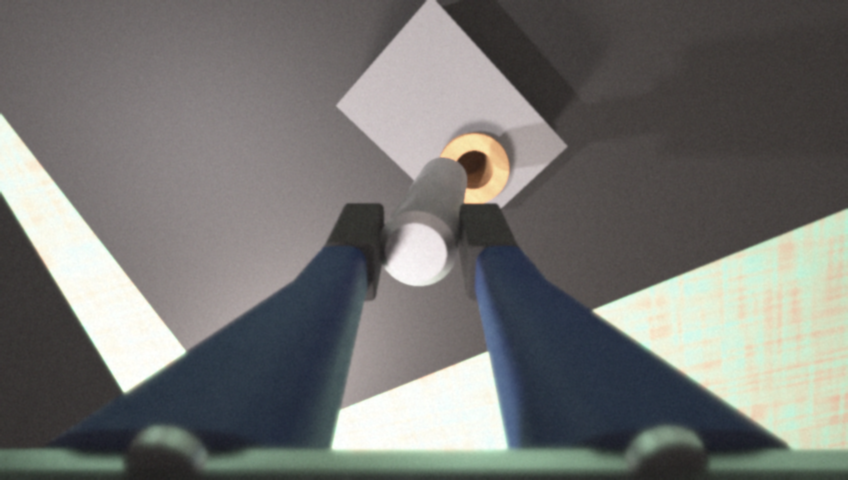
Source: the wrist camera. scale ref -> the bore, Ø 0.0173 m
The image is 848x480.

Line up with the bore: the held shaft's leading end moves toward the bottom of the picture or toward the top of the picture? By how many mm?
down, 4 mm
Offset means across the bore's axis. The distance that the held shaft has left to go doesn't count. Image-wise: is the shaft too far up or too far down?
Too far up
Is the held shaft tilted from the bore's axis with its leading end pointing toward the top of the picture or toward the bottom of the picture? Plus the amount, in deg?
0°
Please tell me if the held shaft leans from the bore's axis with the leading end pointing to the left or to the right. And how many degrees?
right, 7°
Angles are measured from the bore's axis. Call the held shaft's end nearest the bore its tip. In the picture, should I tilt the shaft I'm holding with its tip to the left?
Yes
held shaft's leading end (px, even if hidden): (443, 179)
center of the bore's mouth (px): (473, 170)
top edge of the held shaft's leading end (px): (443, 161)
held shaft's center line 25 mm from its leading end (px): (436, 198)
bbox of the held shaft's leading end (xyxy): [425, 162, 461, 197]
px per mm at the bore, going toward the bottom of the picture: 2.3
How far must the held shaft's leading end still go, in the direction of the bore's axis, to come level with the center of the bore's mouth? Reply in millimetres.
Unclear from nearly end-on: probably 30 to 51 mm. A look from the side would help.
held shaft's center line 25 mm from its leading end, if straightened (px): (446, 198)
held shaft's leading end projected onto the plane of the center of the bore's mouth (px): (440, 160)
